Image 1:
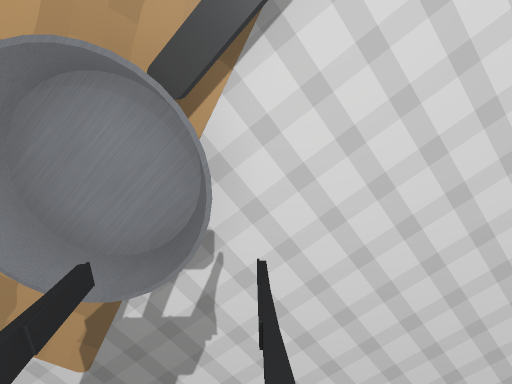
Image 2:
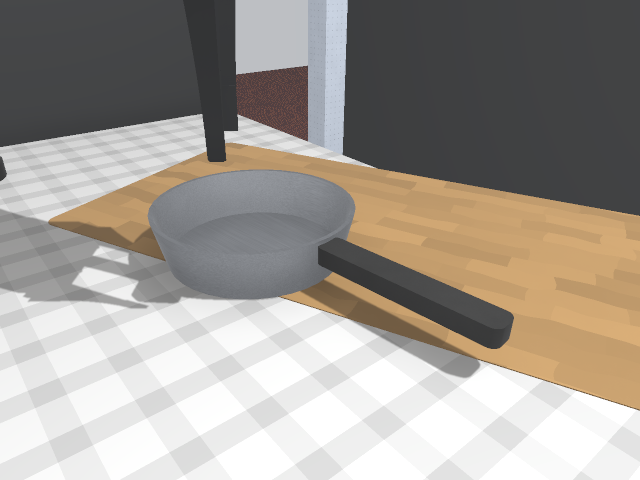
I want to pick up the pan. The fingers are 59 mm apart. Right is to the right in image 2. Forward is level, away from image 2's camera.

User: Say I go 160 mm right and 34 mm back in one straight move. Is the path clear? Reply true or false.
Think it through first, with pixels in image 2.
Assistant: Path of the gripper's tip: (224, 144) to (502, 165)
Height above the table: 119 mm to 119 mm
Nothing is in the way.
Answer: true
